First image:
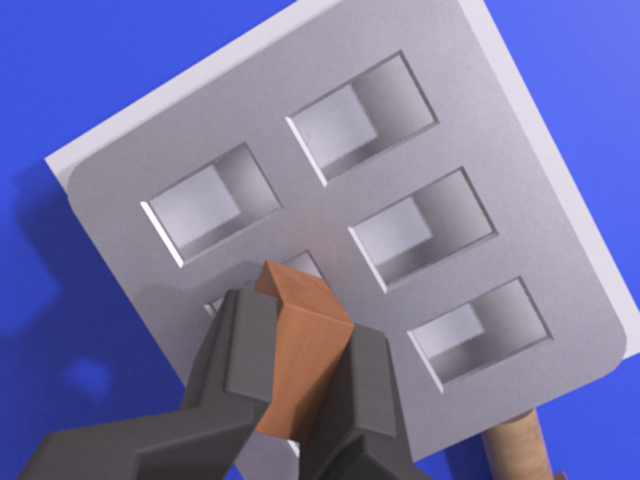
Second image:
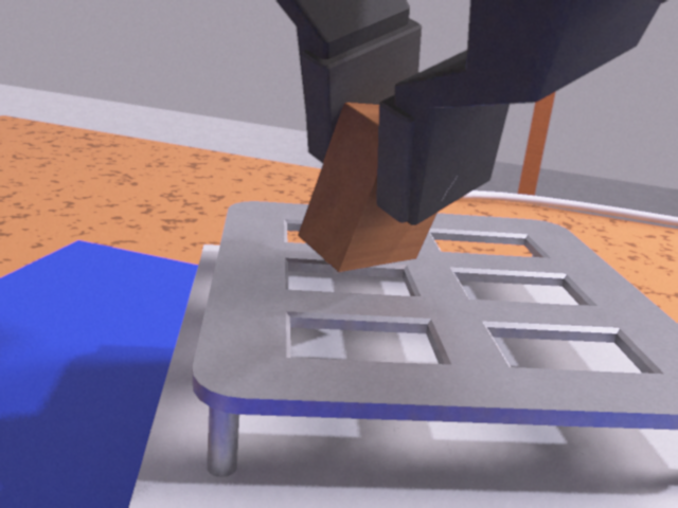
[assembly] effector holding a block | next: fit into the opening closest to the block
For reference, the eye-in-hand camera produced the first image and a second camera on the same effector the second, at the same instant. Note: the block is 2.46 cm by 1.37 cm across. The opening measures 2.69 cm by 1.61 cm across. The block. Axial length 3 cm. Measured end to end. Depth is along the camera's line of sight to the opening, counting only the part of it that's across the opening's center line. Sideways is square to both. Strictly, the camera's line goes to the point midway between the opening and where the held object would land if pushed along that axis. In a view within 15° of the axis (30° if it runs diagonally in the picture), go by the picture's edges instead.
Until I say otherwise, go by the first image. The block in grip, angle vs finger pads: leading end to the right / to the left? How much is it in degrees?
0 deg
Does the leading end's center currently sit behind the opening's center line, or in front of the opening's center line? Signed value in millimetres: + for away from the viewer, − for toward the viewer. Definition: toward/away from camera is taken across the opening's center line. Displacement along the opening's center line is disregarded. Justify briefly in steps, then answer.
The first image: leading end at (275, 319), opening at (274, 309)
The second image: leading end at (358, 248), opening at (350, 276)
Let g be the gap along the axis, d the offset away from the first image's camera, and s the offset to the right in the first image
s ≈ 1.1 mm
In the first image it looks 1.9 mm out along the axis: 0.35 g + 0.94 d - 0.01 s = 1.9
In the second image it looks 6.2 mm out along the axis: 0.92 g - 0.27 d - 0.28 s = 6.2
Solving: g = 6.9 mm, d = -0.5 mm
Answer: -0.5
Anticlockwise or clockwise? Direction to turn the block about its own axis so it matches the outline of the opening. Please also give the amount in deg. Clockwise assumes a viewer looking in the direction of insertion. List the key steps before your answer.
Across its leading end, its midline runs from (246, 310) to (303, 327)
Matched to the opening, that would run from (259, 294) to (290, 342)
So it's rolled about 39° anticlockwise
Answer: 39 deg clockwise
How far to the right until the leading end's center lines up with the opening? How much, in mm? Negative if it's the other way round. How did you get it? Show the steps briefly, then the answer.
Leading end at (275, 319), opening at (274, 309)
Gap along the axis ≈ 6.9 mm
Pushed straight in, it lands at (279, 309)
Its miss has a component of 4.7 px to the right
Scale that way ≈ 4.28 px/mm
Offset = 4.7 / 4.28 = 1.1 mm
Answer: -1.1
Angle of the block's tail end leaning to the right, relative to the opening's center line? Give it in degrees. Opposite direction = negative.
+14
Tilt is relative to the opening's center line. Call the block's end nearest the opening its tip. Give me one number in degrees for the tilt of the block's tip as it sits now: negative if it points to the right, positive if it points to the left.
+14°
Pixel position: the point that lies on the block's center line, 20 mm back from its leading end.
(287, 354)
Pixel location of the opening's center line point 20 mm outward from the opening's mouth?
(259, 340)
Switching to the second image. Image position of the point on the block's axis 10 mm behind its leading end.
(374, 208)
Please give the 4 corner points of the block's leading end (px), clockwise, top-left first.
(296, 236), (375, 227), (416, 259), (338, 273)
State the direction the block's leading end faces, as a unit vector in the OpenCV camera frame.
[-0.32, 0.83, 0.45]
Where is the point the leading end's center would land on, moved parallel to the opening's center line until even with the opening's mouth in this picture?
(355, 277)
